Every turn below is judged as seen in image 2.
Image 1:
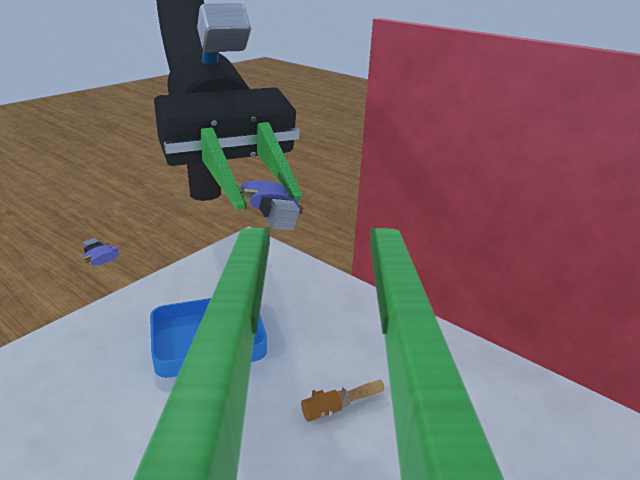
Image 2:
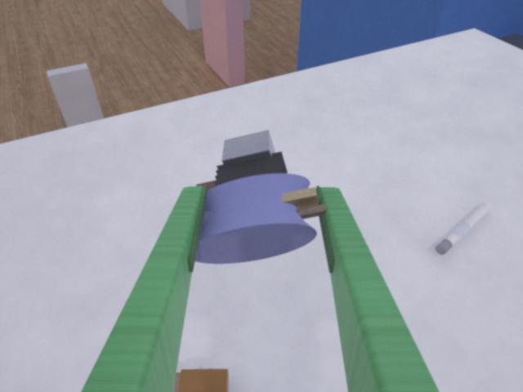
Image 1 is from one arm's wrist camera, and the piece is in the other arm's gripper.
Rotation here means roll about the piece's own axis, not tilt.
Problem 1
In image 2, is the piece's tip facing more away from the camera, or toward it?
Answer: away

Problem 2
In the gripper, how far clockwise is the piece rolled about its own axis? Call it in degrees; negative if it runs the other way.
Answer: -15

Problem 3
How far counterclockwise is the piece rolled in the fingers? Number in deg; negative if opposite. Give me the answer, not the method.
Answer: +15
